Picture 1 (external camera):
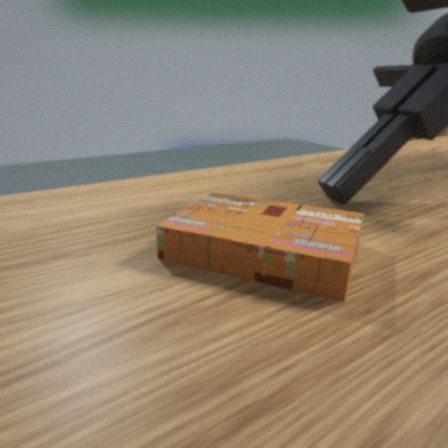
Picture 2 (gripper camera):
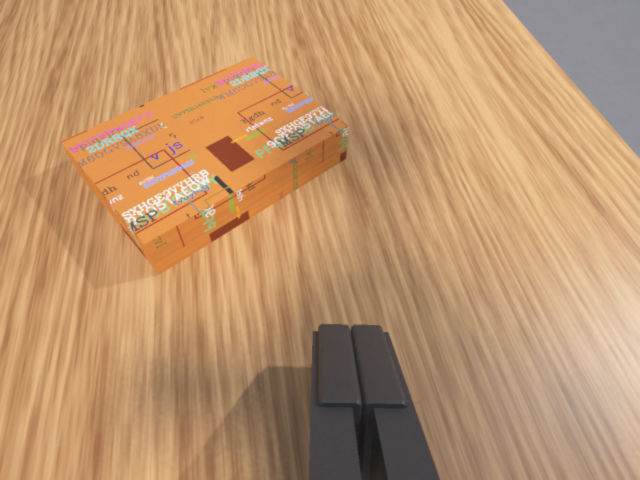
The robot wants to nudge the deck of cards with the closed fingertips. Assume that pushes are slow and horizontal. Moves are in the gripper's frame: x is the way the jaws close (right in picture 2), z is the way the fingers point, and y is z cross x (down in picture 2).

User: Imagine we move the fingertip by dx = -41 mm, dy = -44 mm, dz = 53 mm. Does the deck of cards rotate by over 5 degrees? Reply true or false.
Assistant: false

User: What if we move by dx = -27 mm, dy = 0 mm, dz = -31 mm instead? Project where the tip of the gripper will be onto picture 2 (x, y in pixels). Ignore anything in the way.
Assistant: [230, 420]

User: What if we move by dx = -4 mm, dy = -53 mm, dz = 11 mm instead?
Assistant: [338, 159]

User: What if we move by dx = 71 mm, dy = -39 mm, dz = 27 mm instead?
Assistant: [570, 208]
